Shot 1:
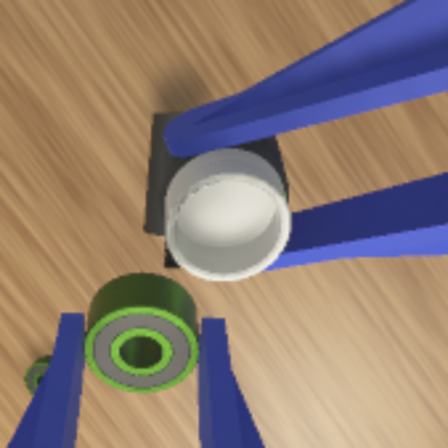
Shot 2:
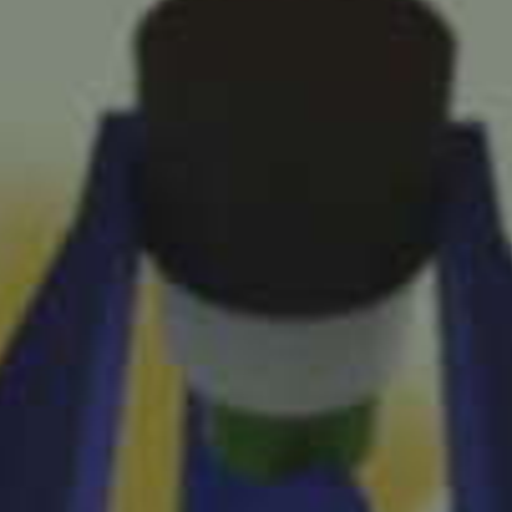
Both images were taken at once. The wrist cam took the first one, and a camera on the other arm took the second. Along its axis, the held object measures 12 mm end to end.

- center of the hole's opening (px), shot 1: (227, 231)
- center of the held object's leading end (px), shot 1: (142, 317)
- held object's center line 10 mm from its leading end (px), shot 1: (141, 345)
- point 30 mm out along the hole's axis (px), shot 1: (236, 305)
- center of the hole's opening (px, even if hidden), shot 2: (284, 331)
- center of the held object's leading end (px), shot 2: (292, 364)
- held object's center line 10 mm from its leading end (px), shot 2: (290, 417)
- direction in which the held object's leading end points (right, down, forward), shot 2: [0.00, -0.82, -0.57]
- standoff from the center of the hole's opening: 23.2 mm
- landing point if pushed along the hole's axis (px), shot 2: (297, 228)
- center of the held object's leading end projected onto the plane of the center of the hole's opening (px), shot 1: (144, 261)
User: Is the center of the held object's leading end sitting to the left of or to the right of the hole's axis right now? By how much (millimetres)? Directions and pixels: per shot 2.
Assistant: 1.1 mm right
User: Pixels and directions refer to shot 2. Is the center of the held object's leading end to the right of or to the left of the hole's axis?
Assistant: right
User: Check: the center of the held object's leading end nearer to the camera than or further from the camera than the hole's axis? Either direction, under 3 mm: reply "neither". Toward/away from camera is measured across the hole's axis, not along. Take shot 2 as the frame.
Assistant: further
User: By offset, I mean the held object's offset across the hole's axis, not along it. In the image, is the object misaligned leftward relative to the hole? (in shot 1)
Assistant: Yes
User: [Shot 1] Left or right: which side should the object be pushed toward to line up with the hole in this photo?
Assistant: right
